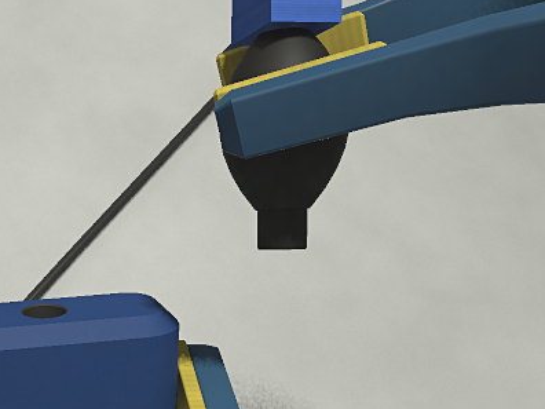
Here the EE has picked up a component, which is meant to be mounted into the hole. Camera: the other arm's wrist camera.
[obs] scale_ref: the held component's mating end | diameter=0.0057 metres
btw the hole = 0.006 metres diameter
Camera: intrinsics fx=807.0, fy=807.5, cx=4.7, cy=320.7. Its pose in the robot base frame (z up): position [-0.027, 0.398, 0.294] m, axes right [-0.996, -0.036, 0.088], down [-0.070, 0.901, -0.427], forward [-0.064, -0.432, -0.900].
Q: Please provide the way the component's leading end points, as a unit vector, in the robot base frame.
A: [-0.10, 0.86, -0.50]
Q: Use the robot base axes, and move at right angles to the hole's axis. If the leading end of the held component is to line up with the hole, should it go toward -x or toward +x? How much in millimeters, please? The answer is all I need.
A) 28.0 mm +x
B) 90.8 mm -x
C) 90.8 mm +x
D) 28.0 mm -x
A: A
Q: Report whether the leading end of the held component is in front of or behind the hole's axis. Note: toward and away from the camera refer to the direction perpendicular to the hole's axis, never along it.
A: in front
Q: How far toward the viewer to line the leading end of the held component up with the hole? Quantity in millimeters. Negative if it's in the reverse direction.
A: -5.1
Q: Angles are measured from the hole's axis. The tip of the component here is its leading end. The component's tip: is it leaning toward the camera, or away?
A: toward
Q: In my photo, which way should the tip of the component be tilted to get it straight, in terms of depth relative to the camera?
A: Away from the camera
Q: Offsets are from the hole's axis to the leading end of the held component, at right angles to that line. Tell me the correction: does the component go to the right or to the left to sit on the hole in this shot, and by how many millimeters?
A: To the left, 30.1 millimeters
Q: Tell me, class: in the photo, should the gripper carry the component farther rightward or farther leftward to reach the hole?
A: It should carry it farther leftward.
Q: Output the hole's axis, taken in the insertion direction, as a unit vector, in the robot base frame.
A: [-0.13, 0.71, -0.70]
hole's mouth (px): (44, 310)
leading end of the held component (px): (281, 249)
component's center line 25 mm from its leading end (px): (283, 38)
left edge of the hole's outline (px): (22, 310)
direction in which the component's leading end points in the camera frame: [0.02, 1.00, 0.09]
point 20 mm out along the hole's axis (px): (40, 165)
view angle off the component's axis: 90°
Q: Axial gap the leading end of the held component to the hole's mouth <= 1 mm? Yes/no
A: no
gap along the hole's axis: 10.1 mm
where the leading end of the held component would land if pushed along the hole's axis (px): (276, 327)
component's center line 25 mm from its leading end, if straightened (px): (297, 31)
